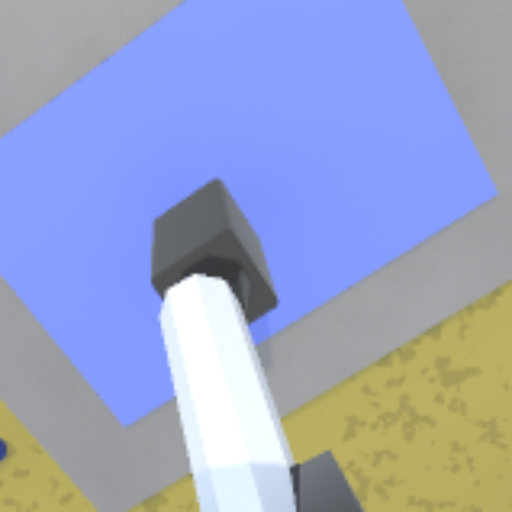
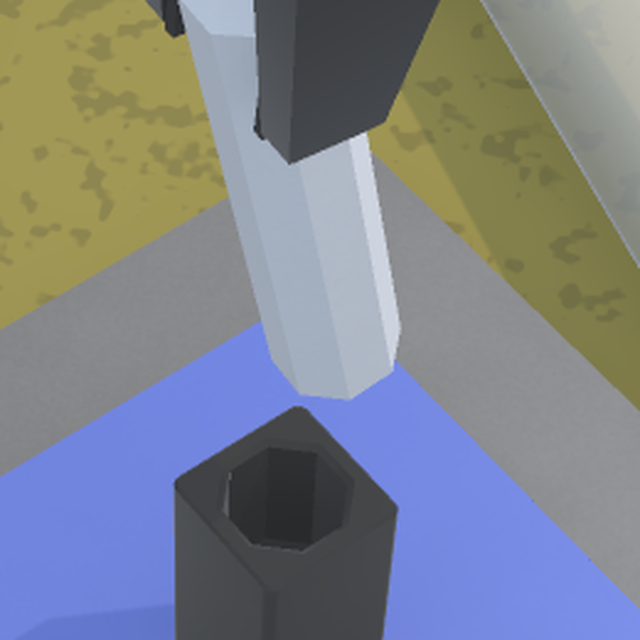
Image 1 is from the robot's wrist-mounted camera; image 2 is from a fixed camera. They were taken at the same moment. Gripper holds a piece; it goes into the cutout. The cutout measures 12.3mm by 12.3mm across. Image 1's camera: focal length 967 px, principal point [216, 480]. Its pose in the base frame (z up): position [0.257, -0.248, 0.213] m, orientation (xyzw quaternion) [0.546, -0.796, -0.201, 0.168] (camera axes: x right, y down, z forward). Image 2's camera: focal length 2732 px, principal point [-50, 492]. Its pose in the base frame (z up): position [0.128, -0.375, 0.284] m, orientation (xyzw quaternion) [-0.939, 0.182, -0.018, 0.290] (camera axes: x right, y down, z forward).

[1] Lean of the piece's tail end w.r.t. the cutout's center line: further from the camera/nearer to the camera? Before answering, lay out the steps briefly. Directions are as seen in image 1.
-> If it were straight, the piece would be seen about 20° from end-on
It's seen about 30° from end-on
Its tail end leans 30 - 20 = 10° further from the camera, so its tip points nearer to the camera
=> Further

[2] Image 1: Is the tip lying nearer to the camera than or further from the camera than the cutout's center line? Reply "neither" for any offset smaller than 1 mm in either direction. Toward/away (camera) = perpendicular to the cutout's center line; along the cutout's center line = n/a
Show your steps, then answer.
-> Image 1: tip at [199, 310], cutout at [215, 292]
Image 2: tip at [336, 344], cutout at [285, 494]
Let g be the gap along the axis, d the offset away from image 1's camera, and s the offset to the right in image 1
s ≈ -3.0 mm
In image 1 it looks 2.3 mm out along the axis: 0.33 g + 0.94 d + 0.02 s = 2.3
In image 2 it looks 14.9 mm out along the axis: 0.55 g - 0.19 d - 0.81 s = 14.9
Solving: g = 21.0 mm, d = -4.9 mm
=> Nearer

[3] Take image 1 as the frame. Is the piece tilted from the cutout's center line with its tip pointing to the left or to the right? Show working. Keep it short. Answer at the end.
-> Tip at [199, 310]
30 mm back along its center line: [230, 421]
If it were straight, that would be at [207, 391]
The difference has a component of 19.6 px to the right
At about 7.57 px/mm, that's 19.6 / 7.57 = 2.6 mm
Its tail end leans asin(2.6 / 30) = 5° that way, so its tip points to the left
=> Left

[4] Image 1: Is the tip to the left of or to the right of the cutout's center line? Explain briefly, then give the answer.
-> Tip at [199, 310], cutout at [215, 292]
Gap along the axis ≈ 21.0 mm
Pushed straight in, it lands at [195, 268]
Its miss has a component of 16.8 px to the left
Scale that way ≈ 5.64 px/mm
Offset = 16.8 / 5.64 = 3.0 mm
=> Left
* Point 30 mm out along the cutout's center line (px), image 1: [224, 359]
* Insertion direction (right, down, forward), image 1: [-0.05, -0.50, 0.86]
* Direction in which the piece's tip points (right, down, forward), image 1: [-0.15, -0.63, 0.76]
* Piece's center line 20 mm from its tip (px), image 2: [312, 236]
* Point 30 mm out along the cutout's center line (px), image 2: [294, 319]
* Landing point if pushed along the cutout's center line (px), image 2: [326, 464]

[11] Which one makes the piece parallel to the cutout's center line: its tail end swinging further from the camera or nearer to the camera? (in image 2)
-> Further

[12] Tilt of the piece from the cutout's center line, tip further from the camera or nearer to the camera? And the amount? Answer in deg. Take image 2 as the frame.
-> 7 deg further

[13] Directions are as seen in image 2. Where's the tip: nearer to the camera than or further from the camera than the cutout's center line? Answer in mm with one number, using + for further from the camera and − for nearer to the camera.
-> 4.0

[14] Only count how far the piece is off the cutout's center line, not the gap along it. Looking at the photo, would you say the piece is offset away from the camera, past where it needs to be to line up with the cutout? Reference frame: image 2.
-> Yes
